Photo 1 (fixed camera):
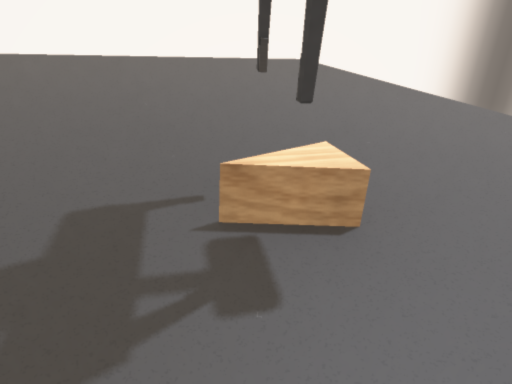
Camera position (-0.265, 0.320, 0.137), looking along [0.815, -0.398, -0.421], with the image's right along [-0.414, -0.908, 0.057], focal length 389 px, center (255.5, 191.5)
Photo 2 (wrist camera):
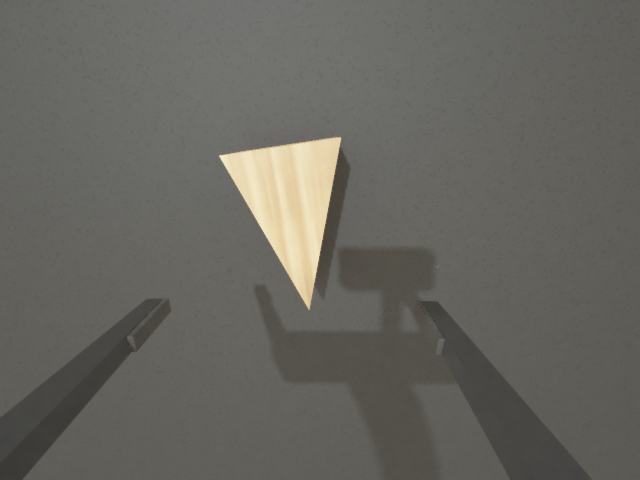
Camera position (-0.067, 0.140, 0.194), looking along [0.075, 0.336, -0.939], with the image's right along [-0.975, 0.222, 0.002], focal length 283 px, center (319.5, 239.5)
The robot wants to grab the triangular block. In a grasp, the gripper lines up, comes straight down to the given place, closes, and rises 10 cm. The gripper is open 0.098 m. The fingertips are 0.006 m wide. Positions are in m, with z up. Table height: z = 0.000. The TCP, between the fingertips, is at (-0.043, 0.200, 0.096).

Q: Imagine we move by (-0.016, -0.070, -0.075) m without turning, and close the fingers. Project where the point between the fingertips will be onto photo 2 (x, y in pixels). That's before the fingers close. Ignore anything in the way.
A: (299, 121)

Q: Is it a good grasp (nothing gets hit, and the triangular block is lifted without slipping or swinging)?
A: No.

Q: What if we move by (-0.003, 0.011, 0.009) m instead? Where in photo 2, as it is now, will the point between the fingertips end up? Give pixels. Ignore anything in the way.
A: (306, 341)

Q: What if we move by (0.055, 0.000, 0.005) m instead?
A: (158, 338)

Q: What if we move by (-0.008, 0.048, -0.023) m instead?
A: (334, 354)

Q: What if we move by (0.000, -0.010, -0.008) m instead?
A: (287, 274)

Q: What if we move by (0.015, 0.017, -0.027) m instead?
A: (278, 308)

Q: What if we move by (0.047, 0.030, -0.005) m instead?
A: (213, 372)

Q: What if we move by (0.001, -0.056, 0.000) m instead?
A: (249, 166)
